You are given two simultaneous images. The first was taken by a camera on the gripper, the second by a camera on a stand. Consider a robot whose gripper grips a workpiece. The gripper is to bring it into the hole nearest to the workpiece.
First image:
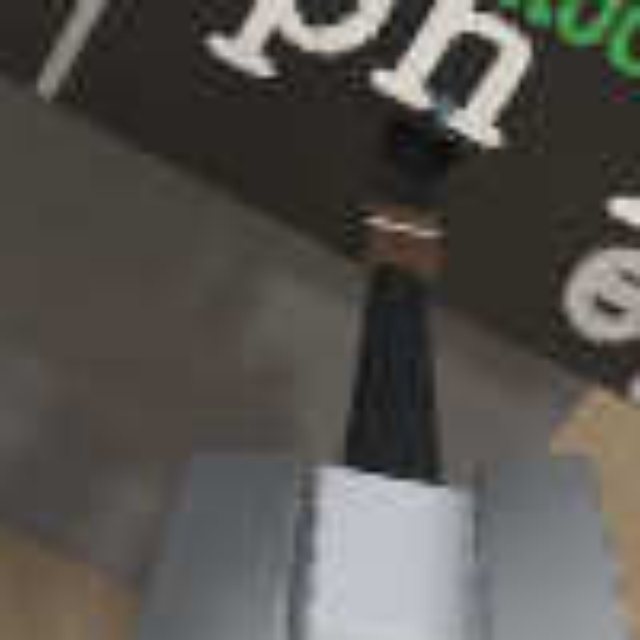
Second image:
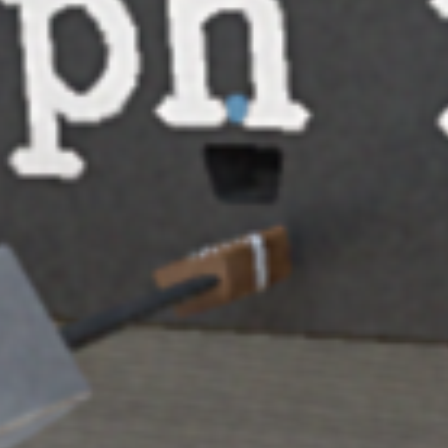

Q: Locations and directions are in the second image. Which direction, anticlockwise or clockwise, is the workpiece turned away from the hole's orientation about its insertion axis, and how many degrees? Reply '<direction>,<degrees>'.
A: anticlockwise,17

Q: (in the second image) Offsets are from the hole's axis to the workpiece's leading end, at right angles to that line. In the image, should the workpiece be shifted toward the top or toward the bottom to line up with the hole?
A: Toward the top

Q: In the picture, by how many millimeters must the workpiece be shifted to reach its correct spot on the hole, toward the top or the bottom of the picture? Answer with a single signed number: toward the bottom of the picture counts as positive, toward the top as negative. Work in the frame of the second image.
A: -6 mm

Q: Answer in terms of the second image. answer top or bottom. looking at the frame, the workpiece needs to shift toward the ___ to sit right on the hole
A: top
